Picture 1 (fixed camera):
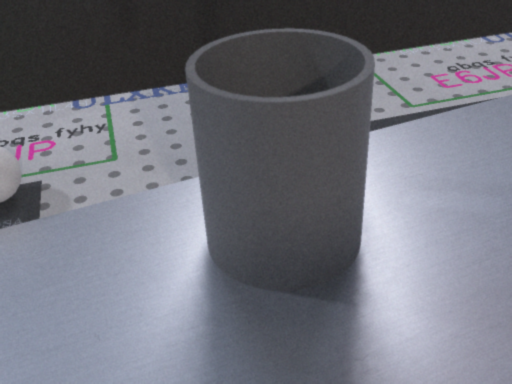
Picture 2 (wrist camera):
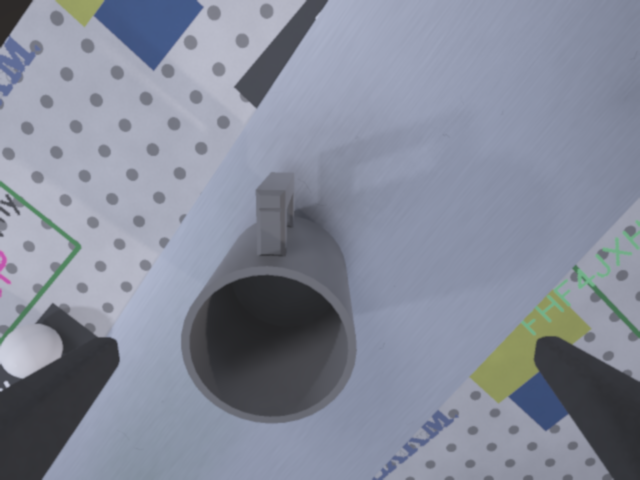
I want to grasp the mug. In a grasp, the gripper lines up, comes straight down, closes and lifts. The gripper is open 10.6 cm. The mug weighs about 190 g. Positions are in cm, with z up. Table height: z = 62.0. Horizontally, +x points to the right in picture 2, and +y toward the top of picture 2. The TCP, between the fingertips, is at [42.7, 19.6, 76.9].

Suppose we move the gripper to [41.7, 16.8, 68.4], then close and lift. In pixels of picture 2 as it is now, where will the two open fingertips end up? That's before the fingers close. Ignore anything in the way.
[188, 309] and [419, 308]

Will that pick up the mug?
Yes

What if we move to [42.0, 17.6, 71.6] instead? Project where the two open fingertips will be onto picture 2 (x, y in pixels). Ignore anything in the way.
[170, 327] and [447, 326]

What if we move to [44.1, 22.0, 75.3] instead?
[185, 242] and [572, 241]

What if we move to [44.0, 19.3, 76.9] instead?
[169, 361] and [583, 360]

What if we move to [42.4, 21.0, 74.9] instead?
[134, 274] and [500, 273]
